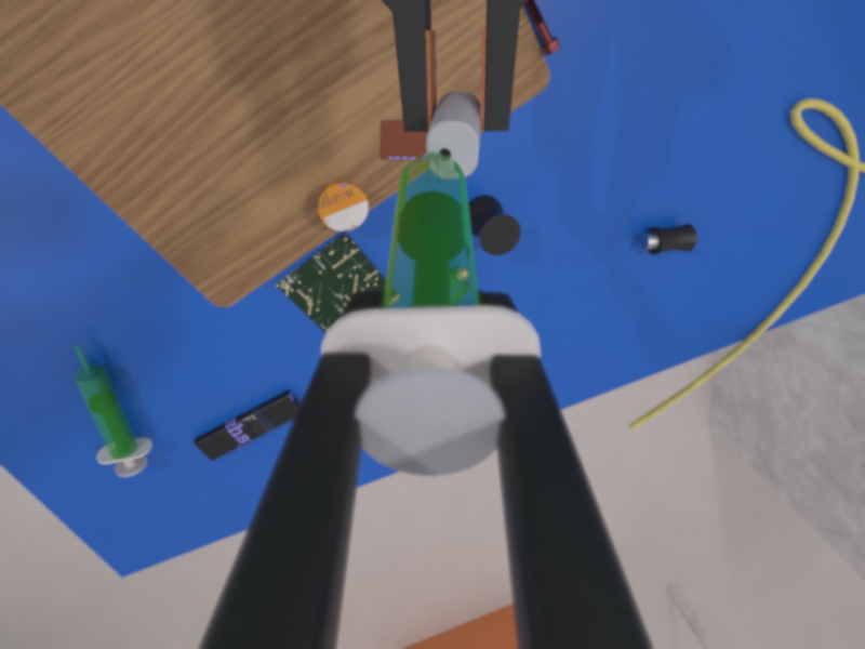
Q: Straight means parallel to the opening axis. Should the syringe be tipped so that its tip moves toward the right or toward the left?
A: Its tip should move toward the right.
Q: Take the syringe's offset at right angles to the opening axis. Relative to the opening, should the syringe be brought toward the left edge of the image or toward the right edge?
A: It should be brought toward the right edge.
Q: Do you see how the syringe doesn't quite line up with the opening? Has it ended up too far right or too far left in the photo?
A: It's ended up too far left.
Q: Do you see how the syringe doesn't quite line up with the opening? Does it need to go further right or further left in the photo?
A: It needs to go further right.
